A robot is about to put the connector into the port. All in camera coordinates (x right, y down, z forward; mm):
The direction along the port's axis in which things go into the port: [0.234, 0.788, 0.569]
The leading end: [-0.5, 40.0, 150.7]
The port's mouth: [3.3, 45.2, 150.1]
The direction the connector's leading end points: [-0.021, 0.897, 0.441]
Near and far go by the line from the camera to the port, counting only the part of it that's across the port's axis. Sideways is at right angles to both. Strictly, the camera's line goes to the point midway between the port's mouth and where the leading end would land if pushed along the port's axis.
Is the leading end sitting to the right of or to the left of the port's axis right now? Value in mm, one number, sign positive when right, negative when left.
-2

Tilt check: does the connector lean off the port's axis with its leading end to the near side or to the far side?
near side

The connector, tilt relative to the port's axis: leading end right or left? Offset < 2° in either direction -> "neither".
left

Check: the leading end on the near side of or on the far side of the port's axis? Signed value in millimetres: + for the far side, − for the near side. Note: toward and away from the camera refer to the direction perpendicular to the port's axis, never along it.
4
